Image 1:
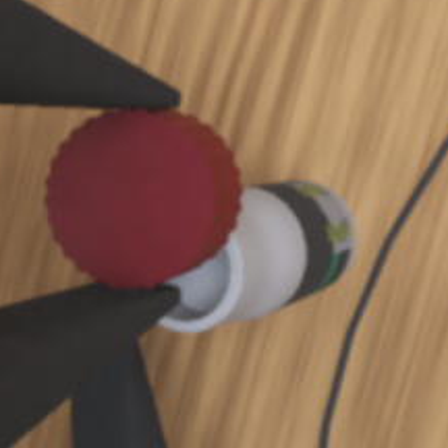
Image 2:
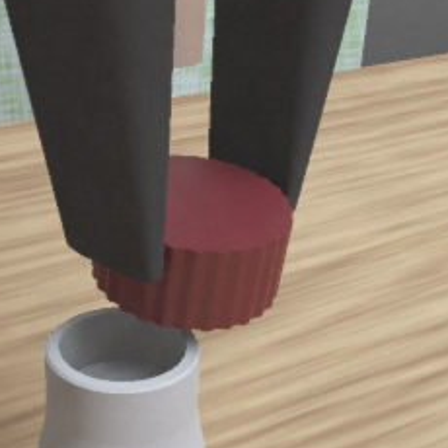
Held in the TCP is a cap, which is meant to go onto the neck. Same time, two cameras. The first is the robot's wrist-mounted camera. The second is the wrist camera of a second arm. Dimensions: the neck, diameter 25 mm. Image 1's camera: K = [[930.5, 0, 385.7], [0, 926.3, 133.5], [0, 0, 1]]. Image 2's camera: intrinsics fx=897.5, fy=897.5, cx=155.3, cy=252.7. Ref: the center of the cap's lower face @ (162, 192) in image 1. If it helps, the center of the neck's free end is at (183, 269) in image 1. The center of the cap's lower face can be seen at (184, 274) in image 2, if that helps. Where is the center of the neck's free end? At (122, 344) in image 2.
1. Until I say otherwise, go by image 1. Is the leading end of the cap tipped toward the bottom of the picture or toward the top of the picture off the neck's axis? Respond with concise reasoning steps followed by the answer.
Leading end at (162, 192)
10 mm back along its center line: (139, 196)
If it were straight, that would be at (132, 195)
The difference has a component of 2.1 px toward the bottom of the picture
At about 5.63 px/mm, that's 2.1 / 5.63 = 0.4 mm
Its tail end leans asin(0.4 / 10) = 2° that way, so its leading end points toward the top of the picture
=> up
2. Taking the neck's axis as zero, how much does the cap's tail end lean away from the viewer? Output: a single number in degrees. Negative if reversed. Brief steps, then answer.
If it were straight, the cap would be seen about 31° from end-on
It's seen about 24° from end-on
Its tail end leans 31 - 24 = 7° toward the viewer, so its leading end points away from the viewer
=> -7
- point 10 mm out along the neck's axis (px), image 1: (155, 276)
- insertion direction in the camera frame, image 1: [0.30, 0.00, 0.95]
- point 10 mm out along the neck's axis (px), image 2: (123, 290)
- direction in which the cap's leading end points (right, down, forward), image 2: [-0.11, 0.84, 0.53]
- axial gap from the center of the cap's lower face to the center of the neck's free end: 6.8 mm
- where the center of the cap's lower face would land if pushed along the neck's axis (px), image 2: (183, 308)
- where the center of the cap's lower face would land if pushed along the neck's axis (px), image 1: (181, 190)
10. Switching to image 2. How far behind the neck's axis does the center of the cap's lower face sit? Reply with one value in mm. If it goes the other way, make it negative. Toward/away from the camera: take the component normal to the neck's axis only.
+11.9
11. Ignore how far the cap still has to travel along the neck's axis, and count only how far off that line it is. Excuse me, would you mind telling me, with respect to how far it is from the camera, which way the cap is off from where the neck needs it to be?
Too far from the camera
